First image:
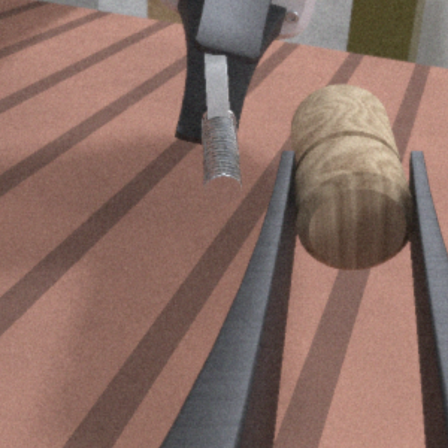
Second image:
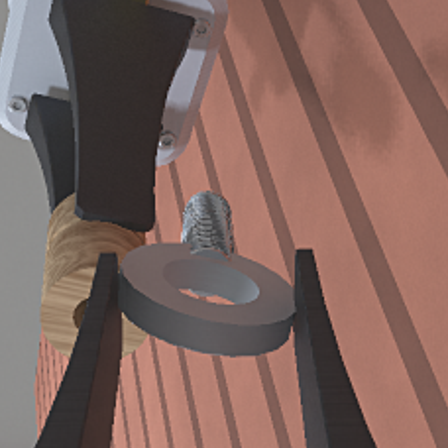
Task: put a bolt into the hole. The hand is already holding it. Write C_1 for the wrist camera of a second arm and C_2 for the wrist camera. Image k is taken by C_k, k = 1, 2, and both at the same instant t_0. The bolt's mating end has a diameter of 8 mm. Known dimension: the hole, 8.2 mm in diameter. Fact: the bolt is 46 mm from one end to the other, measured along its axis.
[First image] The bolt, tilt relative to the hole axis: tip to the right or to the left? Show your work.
Tip at (223, 190)
30 mm back along its center line: (218, 109)
If it were straight, that would be at (228, 122)
The difference has a component of 9.7 px to the left
At about 4.28 px/mm, that's 9.7 / 4.28 = 2.3 mm
Its back end leans asin(2.3 / 30) = 4° that way, so its tip points to the right
Answer: right
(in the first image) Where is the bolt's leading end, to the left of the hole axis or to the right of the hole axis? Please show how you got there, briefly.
Tip at (223, 190), hole at (340, 129)
Gap along the axis ≈ 0.6 mm
Pushed straight in, it lands at (222, 191)
Its miss has a component of 119.1 px to the left
Scale that way ≈ 5.0 px/mm
Offset = 119.1 / 5.0 = 23.8 mm
Answer: left
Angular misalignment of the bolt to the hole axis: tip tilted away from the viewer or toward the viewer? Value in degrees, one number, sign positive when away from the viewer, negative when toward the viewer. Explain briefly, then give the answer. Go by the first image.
Tip at (223, 190)
30 mm back along its center line: (218, 109)
If it were straight, that would be at (228, 122)
The difference has a component of 14.1 px toward the viewer
At about 3.78 px/mm, that's 14.1 / 3.78 = 3.7 mm
Its back end leans asin(3.7 / 30) = 7° that way, so its tip points away from the viewer
Answer: 7
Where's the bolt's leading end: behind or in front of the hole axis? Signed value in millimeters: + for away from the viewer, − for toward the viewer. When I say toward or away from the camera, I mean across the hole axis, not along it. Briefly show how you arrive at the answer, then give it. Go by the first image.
The first image: tip at (223, 190), hole at (340, 129)
The second image: tip at (207, 212), hole at (96, 316)
Let g be the gap along the axis, d the offset away from the first image's camera, and s the offset to the right in the first image
s ≈ -23.8 mm
In the first image it looks -8.2 mm out along the axis: 0.48 g - 0.87 d - 0.14 s = -8.2
In the second image it looks -17.1 mm out along the axis: 0.52 g + 0.18 d + 0.83 s = -17.1
Solving: g = 0.4 mm, d = 13.5 mm
Answer: 13.5
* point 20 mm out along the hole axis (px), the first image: (332, 86)
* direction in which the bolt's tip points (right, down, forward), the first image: [0.17, 0.61, -0.77]
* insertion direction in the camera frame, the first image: [0.10, 0.51, -0.85]
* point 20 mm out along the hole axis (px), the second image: (97, 384)
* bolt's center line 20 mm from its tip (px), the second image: (207, 258)
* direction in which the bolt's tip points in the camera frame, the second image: [0.00, -0.38, 0.93]
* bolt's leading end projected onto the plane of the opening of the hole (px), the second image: (207, 211)
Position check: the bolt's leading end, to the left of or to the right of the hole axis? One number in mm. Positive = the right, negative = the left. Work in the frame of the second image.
20.5
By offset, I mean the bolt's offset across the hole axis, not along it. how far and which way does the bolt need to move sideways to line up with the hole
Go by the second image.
20.5 mm left
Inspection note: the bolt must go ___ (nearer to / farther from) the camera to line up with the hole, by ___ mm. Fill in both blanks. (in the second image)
Farther from, 18.3 mm
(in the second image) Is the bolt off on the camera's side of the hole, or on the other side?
the camera's side
